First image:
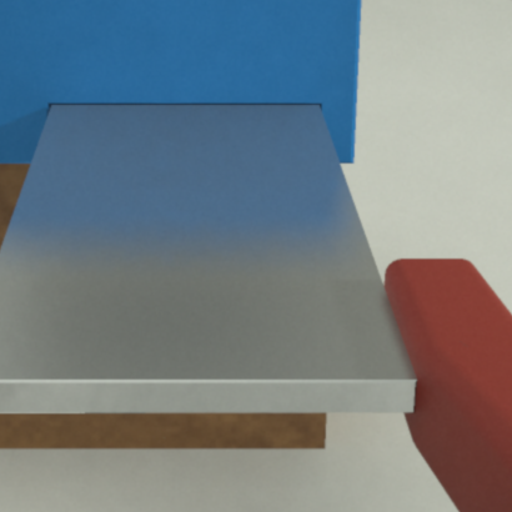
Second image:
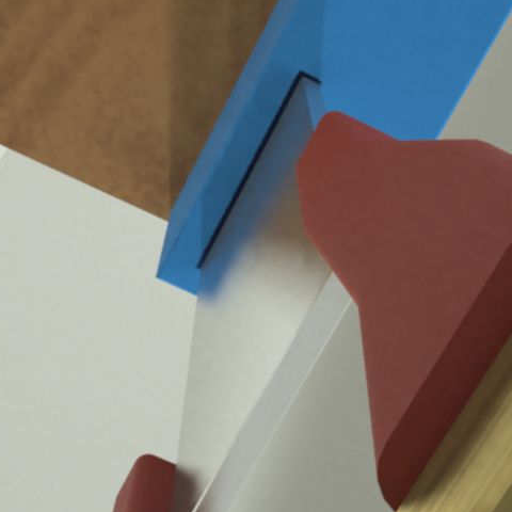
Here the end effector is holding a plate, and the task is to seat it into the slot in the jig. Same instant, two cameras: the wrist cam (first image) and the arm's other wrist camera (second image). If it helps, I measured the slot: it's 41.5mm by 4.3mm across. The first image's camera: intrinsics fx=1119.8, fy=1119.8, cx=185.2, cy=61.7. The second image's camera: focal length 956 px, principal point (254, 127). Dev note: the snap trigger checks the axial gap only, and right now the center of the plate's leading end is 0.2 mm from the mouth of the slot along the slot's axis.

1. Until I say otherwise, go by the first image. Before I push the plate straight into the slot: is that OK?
Yes. It's lined up and straight, so guide it straight in.
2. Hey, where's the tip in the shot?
(185, 115)
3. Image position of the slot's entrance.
(184, 117)
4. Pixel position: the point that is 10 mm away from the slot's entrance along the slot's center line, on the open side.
(184, 140)
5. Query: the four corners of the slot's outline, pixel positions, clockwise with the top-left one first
(47, 103), (321, 103), (320, 130), (48, 130)
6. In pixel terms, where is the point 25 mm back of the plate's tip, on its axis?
(185, 178)
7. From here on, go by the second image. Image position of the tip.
(258, 179)
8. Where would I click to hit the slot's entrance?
(257, 177)
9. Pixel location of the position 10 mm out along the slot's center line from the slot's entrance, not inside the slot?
(257, 196)
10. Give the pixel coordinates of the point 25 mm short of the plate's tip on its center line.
(259, 233)
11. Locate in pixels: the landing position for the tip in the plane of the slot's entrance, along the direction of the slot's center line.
(258, 178)
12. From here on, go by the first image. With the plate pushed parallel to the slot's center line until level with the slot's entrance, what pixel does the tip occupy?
(185, 114)
